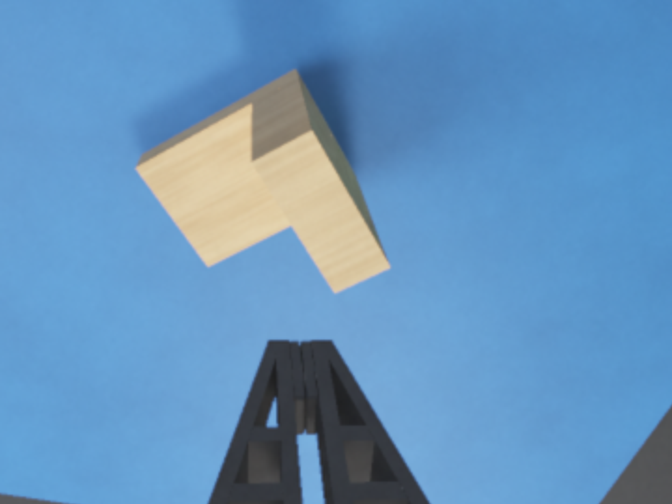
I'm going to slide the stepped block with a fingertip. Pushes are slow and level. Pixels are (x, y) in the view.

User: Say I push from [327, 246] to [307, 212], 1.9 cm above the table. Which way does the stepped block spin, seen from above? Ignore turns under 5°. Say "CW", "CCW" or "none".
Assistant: none
